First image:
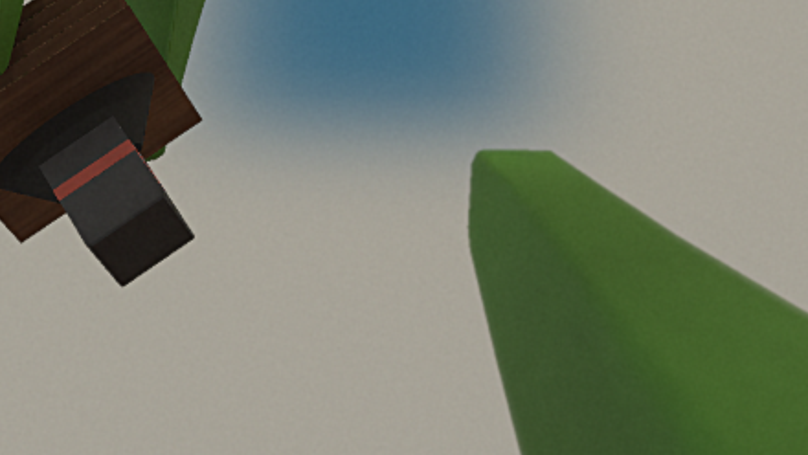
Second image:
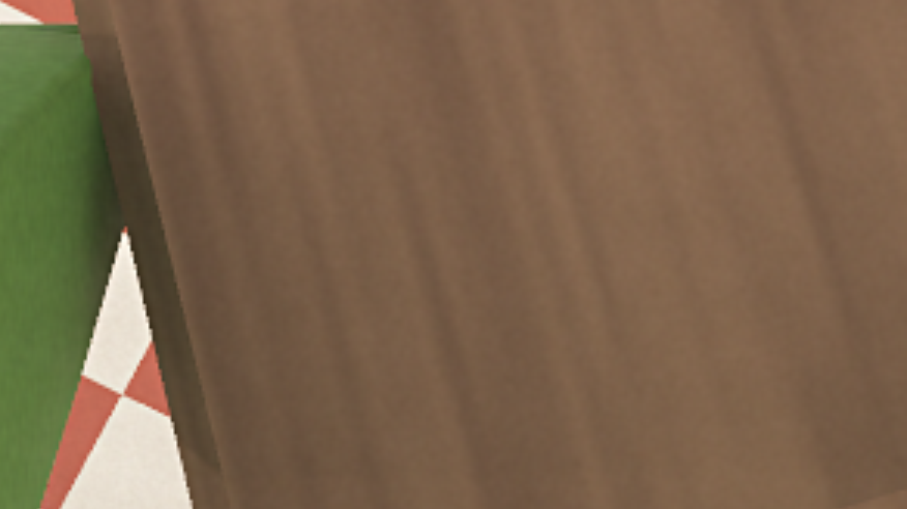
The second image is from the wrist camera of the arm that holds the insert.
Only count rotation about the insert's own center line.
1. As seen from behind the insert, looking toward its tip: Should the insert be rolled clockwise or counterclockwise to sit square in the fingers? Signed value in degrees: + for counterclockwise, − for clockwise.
-16
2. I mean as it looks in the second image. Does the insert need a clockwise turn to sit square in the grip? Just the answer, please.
Yes
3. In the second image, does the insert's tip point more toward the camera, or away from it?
Away
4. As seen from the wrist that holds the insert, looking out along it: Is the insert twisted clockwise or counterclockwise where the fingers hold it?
Counterclockwise
